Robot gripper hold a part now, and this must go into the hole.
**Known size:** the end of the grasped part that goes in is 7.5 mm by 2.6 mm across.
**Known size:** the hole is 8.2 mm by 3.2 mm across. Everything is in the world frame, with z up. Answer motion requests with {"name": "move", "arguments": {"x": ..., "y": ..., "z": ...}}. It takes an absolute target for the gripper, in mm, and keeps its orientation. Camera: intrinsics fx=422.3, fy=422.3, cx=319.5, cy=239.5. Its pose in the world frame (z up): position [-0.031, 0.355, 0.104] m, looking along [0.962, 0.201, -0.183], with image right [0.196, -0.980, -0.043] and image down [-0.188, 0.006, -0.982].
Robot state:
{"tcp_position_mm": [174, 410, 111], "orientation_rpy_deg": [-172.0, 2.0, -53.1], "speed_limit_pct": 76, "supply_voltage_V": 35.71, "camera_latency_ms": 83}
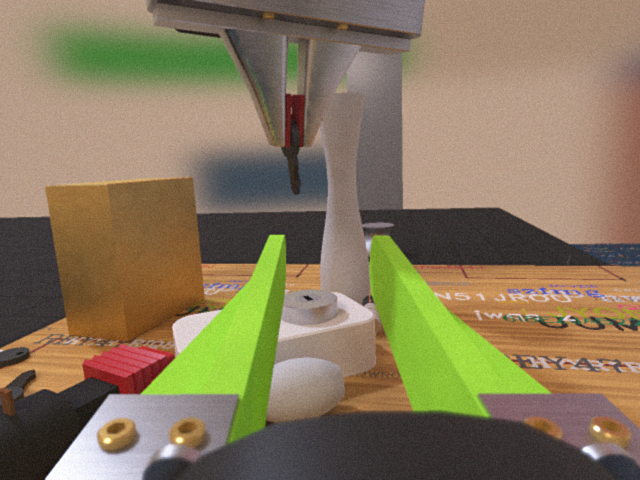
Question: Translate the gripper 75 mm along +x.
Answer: {"name": "move", "arguments": {"x": 249, "y": 410, "z": 111}}

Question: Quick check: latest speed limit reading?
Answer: 76%
